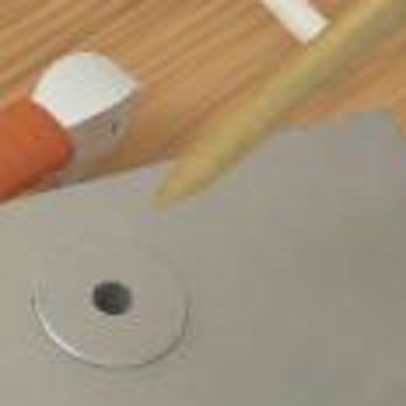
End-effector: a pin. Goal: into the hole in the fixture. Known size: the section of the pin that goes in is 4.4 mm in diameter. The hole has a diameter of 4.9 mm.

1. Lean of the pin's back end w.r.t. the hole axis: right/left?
Right

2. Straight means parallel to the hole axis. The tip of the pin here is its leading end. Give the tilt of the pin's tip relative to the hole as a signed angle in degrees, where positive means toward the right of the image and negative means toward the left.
-29.2°

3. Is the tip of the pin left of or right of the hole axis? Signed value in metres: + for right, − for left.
0.0018

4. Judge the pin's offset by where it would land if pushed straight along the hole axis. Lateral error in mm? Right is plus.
1.8 mm

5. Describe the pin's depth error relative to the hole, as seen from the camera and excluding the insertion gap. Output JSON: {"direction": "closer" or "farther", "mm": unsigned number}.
{"direction": "closer", "mm": 2.6}

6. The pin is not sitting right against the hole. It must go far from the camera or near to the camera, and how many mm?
Far from the camera, by 2.6 mm.

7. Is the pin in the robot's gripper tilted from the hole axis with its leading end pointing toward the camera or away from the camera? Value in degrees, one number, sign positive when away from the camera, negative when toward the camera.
-10.1

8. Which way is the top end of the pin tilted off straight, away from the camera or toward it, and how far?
Away from the camera, 10.1 degrees
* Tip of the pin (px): (151, 208)
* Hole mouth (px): (112, 298)
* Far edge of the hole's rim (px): (116, 281)
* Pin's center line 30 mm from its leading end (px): (382, 10)
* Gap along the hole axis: 0.0202 m
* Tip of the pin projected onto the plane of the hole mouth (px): (123, 319)
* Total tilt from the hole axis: 30.8°
